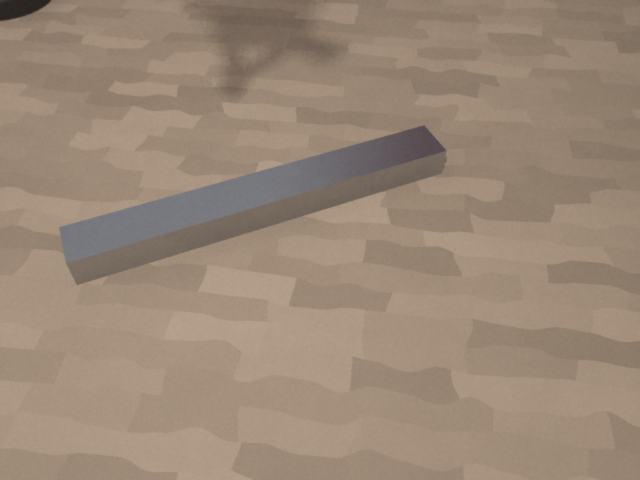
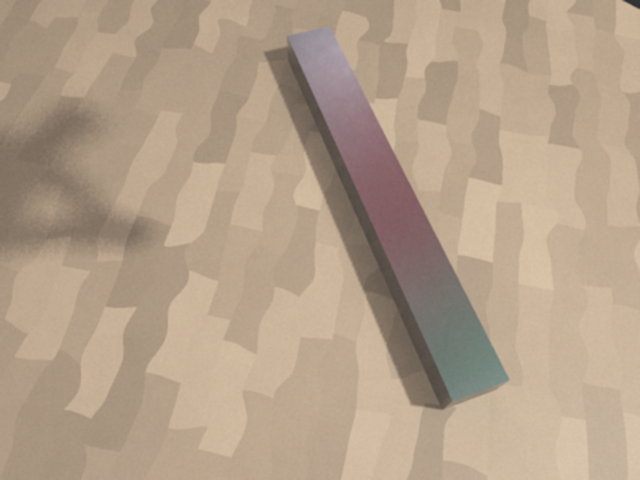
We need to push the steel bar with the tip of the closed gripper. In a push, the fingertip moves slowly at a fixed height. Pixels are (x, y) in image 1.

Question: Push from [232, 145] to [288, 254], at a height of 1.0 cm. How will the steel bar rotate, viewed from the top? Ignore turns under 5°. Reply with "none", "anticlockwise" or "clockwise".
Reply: anticlockwise
